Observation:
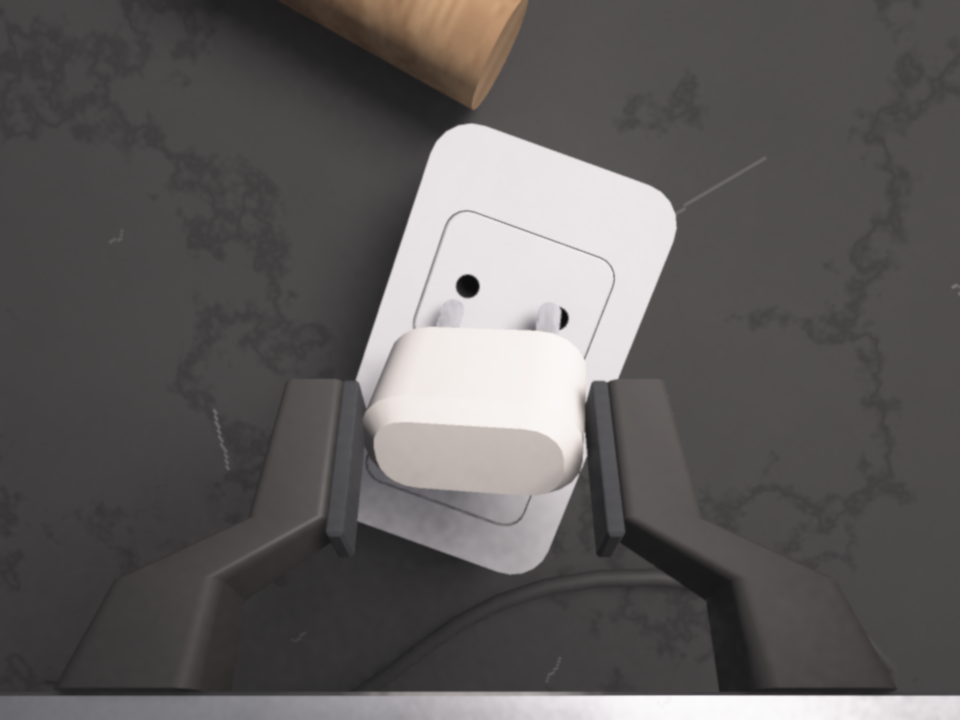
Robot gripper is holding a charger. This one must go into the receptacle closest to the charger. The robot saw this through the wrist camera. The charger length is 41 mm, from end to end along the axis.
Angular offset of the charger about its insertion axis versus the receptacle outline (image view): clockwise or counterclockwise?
counterclockwise

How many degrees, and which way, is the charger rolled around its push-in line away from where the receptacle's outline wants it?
20.1° counterclockwise.

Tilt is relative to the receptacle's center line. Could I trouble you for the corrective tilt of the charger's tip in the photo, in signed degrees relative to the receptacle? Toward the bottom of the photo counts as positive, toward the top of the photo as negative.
+28.3°

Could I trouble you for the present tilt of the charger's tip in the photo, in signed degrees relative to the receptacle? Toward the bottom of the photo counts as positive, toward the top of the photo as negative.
-28.3°

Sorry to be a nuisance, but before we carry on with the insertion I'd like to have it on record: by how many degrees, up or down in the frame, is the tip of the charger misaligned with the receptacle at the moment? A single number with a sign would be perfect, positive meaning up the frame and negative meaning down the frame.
+28.3°

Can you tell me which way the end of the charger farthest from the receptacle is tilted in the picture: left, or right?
Left

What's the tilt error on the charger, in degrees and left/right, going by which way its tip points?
5.6° right

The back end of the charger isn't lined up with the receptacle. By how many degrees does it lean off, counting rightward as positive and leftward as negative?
-5.6°

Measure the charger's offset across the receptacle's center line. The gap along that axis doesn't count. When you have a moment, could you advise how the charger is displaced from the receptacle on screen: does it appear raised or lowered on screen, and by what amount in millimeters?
Lowered, 0.9 mm

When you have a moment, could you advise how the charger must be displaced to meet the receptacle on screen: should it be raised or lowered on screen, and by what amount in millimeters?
Raised, 0.9 mm

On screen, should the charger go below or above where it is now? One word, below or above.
above

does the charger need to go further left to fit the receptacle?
no

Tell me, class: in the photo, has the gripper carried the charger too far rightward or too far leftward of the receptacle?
It has carried it too far leftward.

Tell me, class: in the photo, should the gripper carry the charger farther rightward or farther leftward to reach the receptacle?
It should carry it farther rightward.
